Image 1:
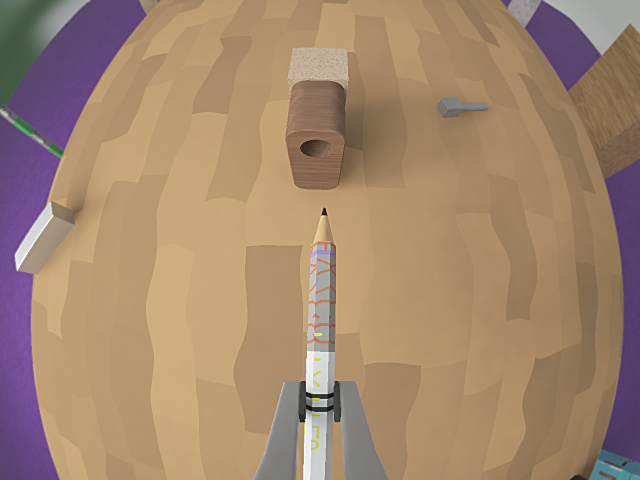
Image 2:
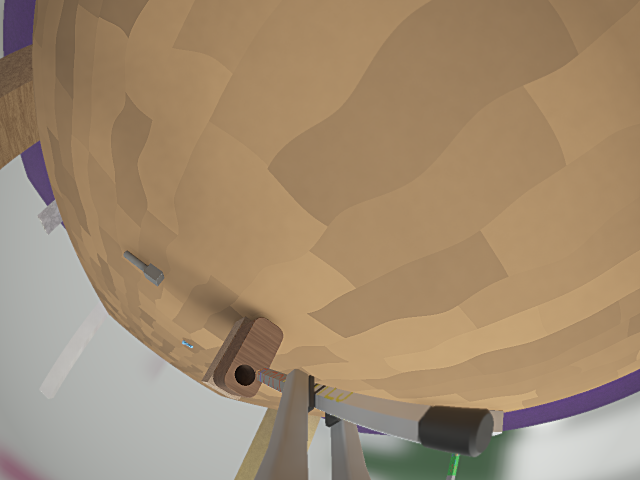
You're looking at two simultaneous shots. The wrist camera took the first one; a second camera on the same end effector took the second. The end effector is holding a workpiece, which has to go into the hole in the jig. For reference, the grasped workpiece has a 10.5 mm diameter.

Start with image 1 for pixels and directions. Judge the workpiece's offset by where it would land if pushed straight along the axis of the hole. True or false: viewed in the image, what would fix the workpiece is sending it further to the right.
False
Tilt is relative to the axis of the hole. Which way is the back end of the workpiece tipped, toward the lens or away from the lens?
Toward the lens
